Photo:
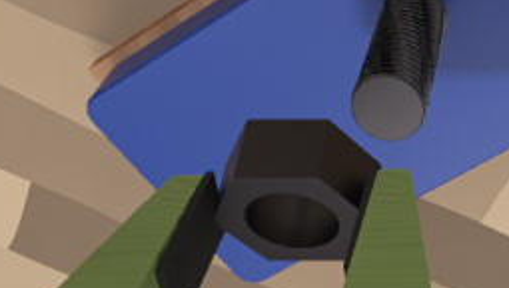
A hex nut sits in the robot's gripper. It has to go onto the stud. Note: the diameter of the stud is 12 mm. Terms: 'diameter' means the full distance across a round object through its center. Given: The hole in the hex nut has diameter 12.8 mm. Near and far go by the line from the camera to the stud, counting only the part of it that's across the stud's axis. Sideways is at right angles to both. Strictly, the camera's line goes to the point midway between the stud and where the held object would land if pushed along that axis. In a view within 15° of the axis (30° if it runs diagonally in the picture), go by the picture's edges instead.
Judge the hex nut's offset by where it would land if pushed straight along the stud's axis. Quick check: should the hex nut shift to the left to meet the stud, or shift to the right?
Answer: It should shift to the right.
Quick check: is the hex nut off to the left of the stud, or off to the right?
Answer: It's off to the left.
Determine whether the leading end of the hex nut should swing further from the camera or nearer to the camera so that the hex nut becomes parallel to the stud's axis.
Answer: further
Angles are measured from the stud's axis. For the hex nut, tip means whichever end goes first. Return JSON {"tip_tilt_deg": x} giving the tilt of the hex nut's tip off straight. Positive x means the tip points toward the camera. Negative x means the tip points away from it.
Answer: {"tip_tilt_deg": 19.9}
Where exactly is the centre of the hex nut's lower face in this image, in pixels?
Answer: (303, 162)
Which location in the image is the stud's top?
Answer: (387, 109)
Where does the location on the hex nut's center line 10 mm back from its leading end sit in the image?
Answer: (292, 220)
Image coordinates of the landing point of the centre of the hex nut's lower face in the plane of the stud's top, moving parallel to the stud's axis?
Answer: (326, 104)
